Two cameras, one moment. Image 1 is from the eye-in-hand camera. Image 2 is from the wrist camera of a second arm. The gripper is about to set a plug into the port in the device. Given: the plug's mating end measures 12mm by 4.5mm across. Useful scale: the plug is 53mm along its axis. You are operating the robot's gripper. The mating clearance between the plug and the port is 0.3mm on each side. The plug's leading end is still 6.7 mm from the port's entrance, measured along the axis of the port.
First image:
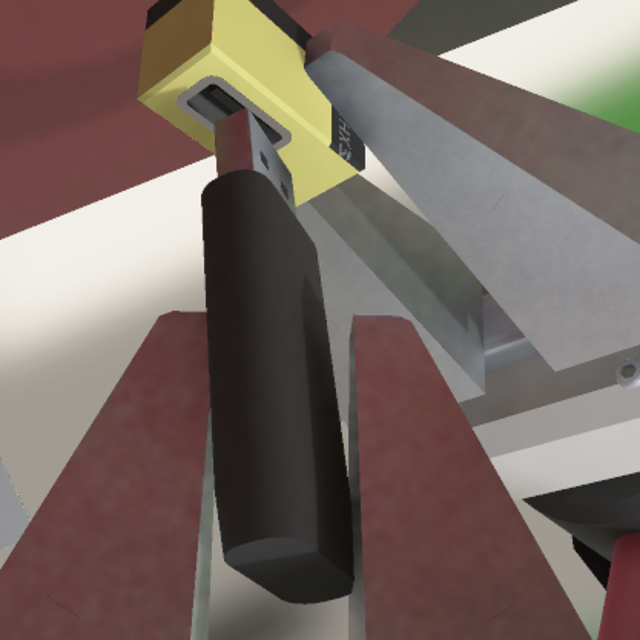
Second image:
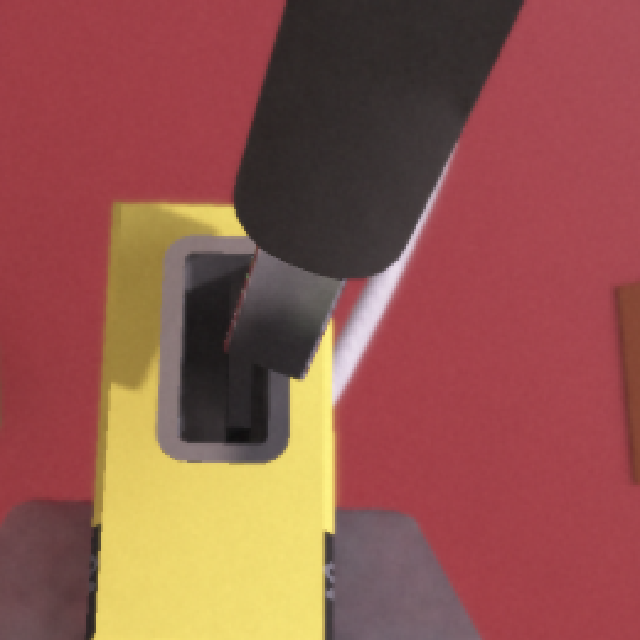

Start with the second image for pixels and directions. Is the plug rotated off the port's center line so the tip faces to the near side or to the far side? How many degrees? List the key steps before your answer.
Tip at x=295, y=279
10 mm back along its center line: x=342, y=154
If it were straight, that would be at x=309, y=155
The difference has a component of 4.5 px to the far side
At about 17.55 px/mm, that's 4.5 / 17.55 = 0.3 mm
Its rear end leans asin(0.3 / 10) = 2° that way, so its tip points to the near side
So: Near side, 2 degrees
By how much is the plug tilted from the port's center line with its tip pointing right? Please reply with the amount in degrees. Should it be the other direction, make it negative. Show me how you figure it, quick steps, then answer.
Tip at x=295, y=279
10 mm back along its center line: x=342, y=154
If it were straight, that would be at x=309, y=155
The difference has a component of 33.1 px right
At about 21.51 px/mm, that's 33.1 / 21.51 = 1.5 mm
Its rear end leans asin(1.5 / 10) = 9° that way, so its tip points left
So: -9
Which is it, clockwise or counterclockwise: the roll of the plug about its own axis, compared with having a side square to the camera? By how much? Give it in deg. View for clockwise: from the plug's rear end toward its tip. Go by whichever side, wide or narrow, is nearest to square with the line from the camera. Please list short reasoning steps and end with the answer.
Across its tip, its midline runs from x=255, y=264 to x=334, y=294
Square to the camera, that would run from x=255, y=264 to x=334, y=294
So it's rolled about 0°
So: 0 degrees
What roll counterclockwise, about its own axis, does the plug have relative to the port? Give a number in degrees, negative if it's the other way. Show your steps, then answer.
Across its tip, its midline runs from x=255, y=264 to x=334, y=294
Matched to the port, that would run from x=253, y=274 to x=336, y=284
So it's rolled about 17° clockwise
So: -17
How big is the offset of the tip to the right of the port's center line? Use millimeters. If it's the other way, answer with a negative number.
3.6
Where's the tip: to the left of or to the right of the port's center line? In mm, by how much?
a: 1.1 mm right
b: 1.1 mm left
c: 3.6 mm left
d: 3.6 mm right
d
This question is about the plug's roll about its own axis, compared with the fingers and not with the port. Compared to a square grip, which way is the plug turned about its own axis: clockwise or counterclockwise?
Counterclockwise
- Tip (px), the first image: x=253, y=148
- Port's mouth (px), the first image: x=235, y=120
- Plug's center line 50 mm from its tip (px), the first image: x=290, y=537
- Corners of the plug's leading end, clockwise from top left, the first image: x=212, y=121, x=247, y=105, x=292, y=174, x=259, y=187
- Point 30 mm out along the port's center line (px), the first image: x=223, y=328
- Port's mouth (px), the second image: x=225, y=346
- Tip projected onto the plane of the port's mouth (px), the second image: x=287, y=347
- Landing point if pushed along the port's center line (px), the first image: x=255, y=106
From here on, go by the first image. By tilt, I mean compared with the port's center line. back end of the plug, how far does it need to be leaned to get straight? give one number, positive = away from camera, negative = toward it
+7°
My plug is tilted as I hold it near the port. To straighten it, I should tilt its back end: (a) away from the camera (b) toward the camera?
a
